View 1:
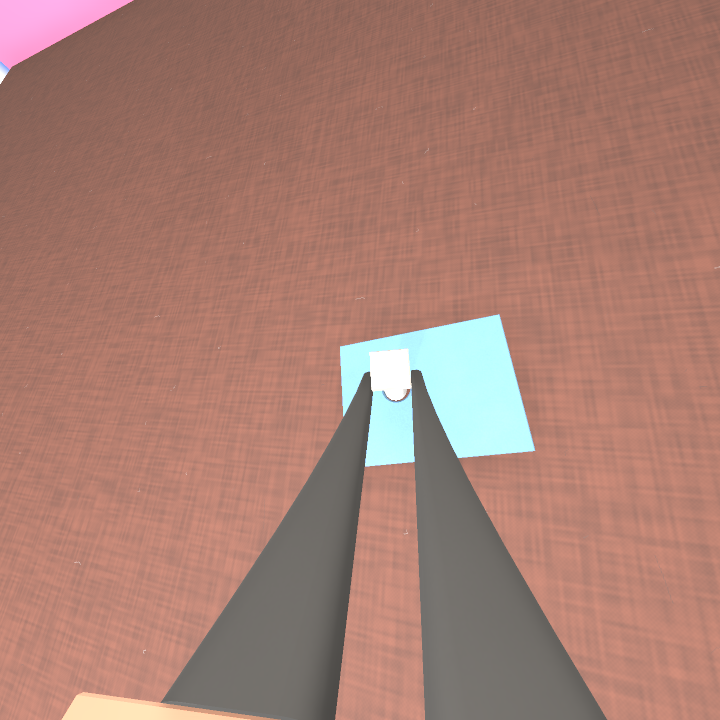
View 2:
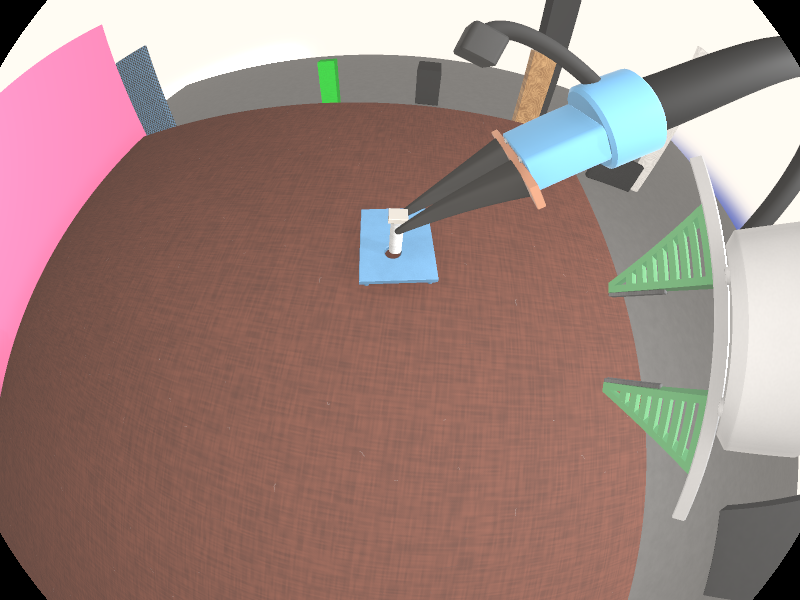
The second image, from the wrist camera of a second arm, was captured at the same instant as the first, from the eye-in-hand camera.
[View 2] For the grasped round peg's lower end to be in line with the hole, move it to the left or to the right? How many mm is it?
left, 2 mm
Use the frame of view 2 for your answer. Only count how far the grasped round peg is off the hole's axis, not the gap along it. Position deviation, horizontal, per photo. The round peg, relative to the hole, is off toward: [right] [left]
Right
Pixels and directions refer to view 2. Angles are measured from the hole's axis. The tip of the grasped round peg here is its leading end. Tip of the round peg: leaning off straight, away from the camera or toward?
Toward
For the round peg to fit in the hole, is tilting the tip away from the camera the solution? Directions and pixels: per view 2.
Yes
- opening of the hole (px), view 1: [396, 387]
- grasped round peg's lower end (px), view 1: [395, 389]
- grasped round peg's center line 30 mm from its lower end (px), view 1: [391, 374]
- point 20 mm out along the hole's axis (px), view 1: [387, 376]
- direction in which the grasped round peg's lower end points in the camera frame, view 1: [0.17, 0.30, 0.94]
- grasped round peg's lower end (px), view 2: [395, 249]
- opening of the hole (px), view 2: [392, 251]
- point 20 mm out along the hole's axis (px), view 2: [393, 236]
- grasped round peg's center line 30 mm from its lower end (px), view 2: [397, 222]
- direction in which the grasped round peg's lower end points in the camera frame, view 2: [-0.08, 0.61, 0.79]
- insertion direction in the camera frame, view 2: [-0.03, 0.48, 0.87]
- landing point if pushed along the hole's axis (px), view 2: [394, 251]
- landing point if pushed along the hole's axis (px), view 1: [396, 390]
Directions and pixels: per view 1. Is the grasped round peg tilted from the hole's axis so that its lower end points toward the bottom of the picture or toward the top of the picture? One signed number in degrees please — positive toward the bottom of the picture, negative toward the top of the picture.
-3
